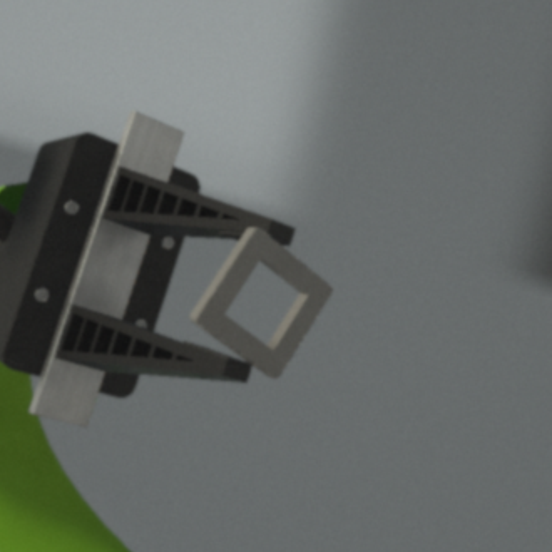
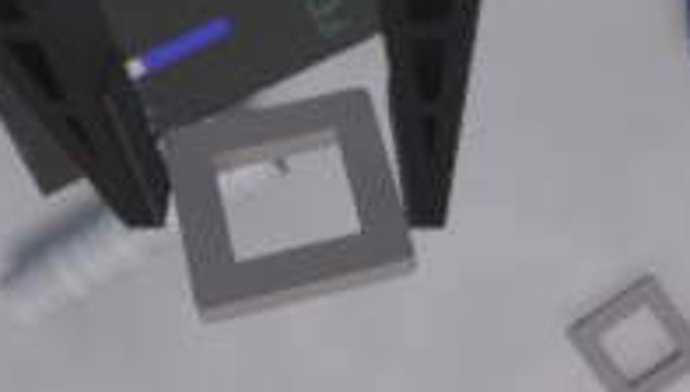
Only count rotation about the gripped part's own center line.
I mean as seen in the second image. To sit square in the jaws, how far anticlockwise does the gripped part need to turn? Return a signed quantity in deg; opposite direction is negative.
-17
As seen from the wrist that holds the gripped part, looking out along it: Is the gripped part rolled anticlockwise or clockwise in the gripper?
anticlockwise
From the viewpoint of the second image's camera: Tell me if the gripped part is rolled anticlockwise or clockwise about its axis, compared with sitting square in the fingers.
anticlockwise
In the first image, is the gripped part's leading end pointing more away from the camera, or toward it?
toward
